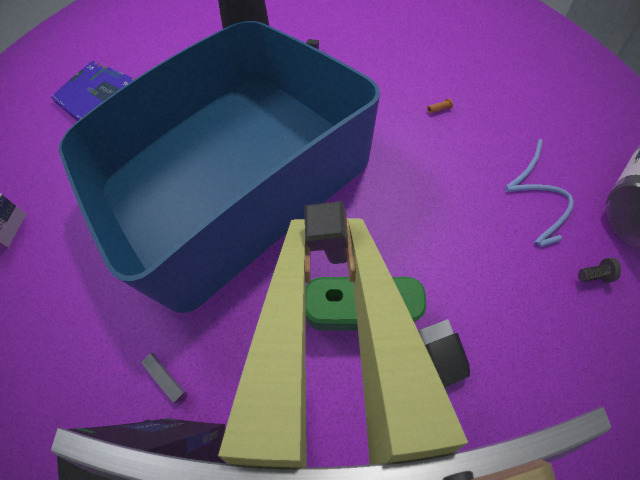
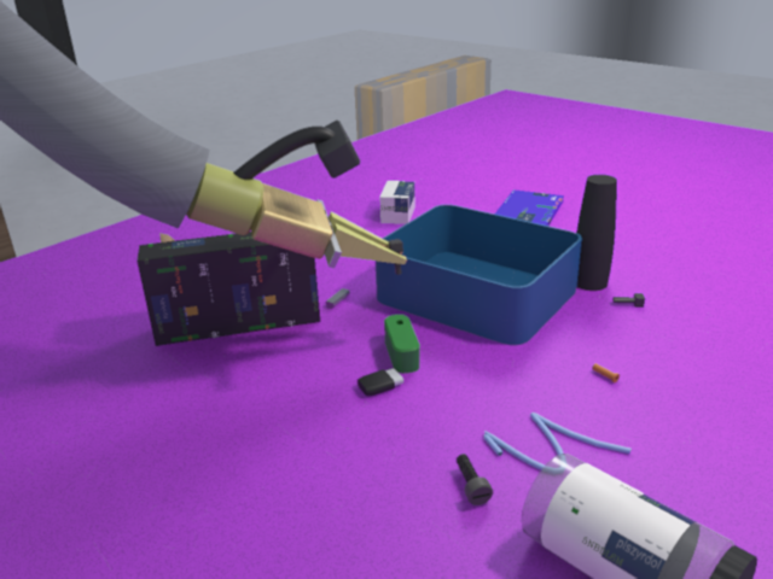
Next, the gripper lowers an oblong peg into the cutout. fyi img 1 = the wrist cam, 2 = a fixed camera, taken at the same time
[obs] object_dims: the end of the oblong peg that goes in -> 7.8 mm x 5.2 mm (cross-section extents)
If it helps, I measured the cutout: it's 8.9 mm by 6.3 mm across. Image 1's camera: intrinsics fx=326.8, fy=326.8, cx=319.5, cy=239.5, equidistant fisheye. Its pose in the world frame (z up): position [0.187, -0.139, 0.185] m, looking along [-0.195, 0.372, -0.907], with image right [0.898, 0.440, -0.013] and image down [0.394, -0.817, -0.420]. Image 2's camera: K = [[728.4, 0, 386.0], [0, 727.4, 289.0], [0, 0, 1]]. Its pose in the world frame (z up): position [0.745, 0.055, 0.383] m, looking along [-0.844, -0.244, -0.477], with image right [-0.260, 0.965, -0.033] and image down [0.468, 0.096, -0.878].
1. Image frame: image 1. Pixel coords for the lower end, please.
(338, 256)
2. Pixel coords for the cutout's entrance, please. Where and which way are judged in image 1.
(334, 295)
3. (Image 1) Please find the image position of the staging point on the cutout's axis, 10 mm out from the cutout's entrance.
(334, 289)
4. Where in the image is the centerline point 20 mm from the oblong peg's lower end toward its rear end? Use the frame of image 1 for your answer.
(330, 234)
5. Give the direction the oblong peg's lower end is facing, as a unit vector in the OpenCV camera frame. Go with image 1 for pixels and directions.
[0.19, 0.38, 0.91]
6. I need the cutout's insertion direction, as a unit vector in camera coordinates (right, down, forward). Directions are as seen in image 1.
[0.01, 0.42, 0.91]
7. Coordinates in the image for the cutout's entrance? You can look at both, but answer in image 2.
(399, 322)
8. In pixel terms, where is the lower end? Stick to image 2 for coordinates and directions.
(398, 273)
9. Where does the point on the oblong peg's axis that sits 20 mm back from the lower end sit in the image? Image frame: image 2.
(396, 252)
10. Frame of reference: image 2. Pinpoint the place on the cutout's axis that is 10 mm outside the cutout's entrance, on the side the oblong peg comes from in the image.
(399, 313)
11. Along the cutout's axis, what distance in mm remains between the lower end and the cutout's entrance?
52.3 mm
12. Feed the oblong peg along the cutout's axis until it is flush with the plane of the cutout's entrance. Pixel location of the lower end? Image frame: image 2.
(399, 322)
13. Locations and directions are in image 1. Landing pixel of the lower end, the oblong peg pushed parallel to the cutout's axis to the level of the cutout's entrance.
(334, 295)
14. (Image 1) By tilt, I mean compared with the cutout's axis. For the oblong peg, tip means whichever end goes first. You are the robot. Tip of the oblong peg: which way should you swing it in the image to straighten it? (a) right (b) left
b
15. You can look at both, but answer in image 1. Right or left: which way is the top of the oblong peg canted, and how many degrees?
Left, 10 degrees
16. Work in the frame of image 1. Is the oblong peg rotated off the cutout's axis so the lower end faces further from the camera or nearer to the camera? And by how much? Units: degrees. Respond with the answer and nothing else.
3° further
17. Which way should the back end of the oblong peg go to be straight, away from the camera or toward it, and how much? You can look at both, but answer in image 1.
Away from the camera, 3 degrees.
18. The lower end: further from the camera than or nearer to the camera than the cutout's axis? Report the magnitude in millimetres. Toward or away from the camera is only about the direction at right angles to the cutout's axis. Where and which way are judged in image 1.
0.0 mm
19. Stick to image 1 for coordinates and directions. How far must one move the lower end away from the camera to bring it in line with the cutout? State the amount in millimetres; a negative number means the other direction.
0.0
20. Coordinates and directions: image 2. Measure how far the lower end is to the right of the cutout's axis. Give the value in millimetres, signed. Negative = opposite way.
0.1
